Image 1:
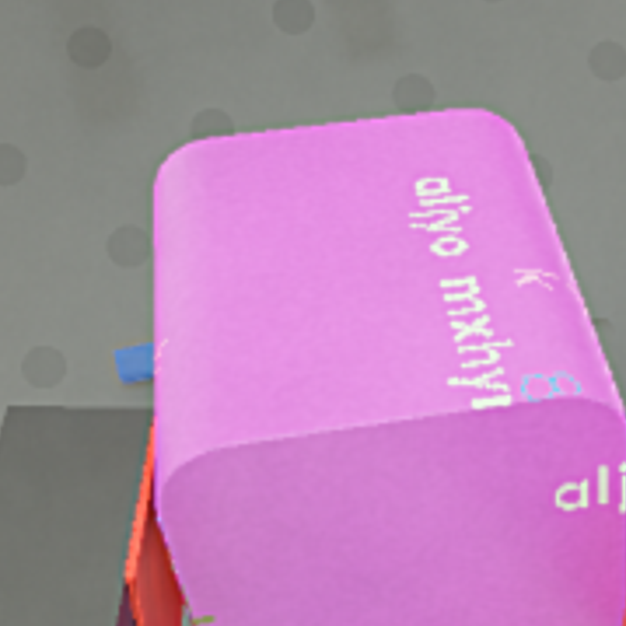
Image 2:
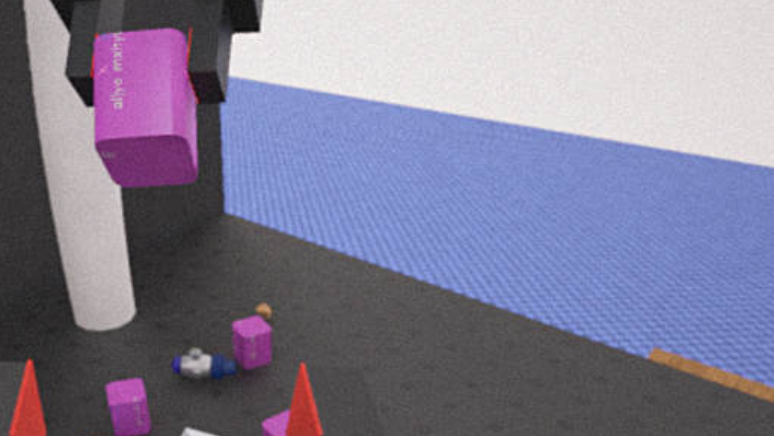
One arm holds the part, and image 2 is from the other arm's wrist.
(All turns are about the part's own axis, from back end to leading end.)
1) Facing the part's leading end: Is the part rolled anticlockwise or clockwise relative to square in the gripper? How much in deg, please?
clockwise, 6°
